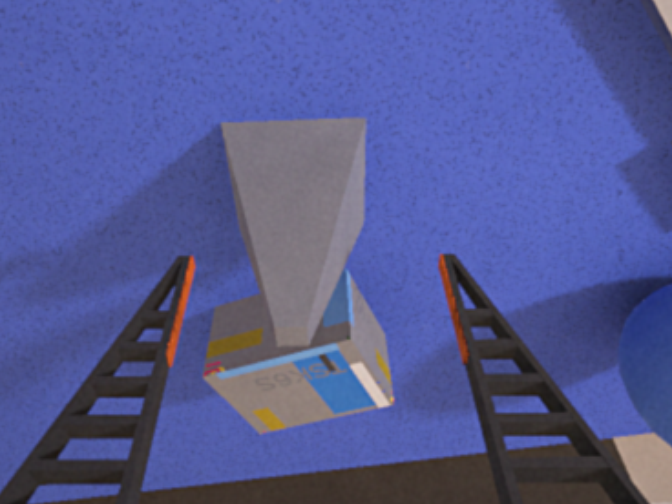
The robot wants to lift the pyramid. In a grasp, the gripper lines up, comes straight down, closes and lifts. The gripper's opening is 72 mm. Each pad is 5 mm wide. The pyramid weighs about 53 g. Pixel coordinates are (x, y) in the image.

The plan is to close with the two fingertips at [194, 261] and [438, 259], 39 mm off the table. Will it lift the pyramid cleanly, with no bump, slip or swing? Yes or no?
Yes
